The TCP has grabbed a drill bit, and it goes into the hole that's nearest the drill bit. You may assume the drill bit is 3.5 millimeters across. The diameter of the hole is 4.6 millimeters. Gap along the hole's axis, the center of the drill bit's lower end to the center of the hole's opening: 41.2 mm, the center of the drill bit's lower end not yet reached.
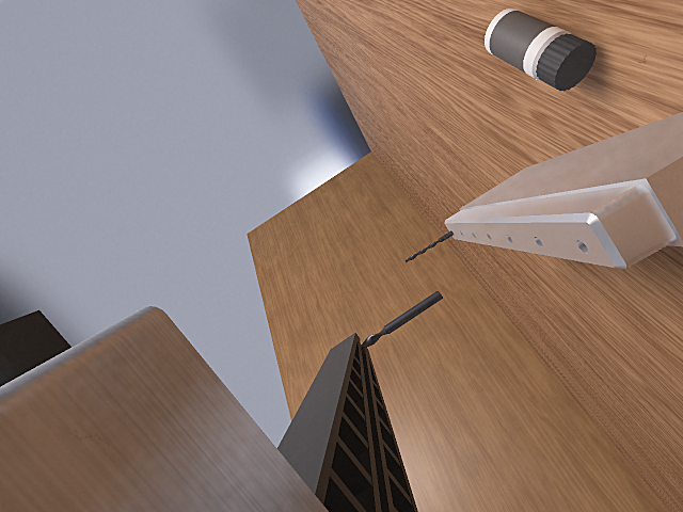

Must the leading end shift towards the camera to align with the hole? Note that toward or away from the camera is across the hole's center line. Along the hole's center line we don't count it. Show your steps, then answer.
Leading end at (440, 294), hole at (538, 241)
Gap along the axis ≈ 41.2 mm
Pushed straight in, it lands at (540, 235)
Its miss has a component of 5.5 px towards the camera
Scale that way ≈ 0.98 px/mm
Offset = 5.5 / 0.98 = 5.6 mm
Answer: no

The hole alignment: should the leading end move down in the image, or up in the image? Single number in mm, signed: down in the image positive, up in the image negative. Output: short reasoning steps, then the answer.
Leading end at (440, 294), hole at (538, 241)
Gap along the axis ≈ 41.2 mm
Pushed straight in, it lands at (540, 235)
Its miss has a component of 5.1 px up in the image
Scale that way ≈ 2.81 px/mm
Offset = 5.1 / 2.81 = 1.8 mm
Answer: +1.8

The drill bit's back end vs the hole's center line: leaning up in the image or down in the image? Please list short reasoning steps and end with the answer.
Leading end at (440, 294)
30 mm back along its center line: (374, 338)
If it were straight, that would be at (372, 334)
The difference has a component of 4.0 px down in the image
At about 2.69 px/mm, that's 4.0 / 2.69 = 1.5 mm
Its back end leans asin(1.5 / 30) = 3° that way, so its leading end points up in the image
Answer: down
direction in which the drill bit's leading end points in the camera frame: [0.81, -0.57, -0.11]
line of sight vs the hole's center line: 71 deg
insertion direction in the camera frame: [0.84, -0.53, -0.11]
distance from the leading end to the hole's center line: 5.9 mm
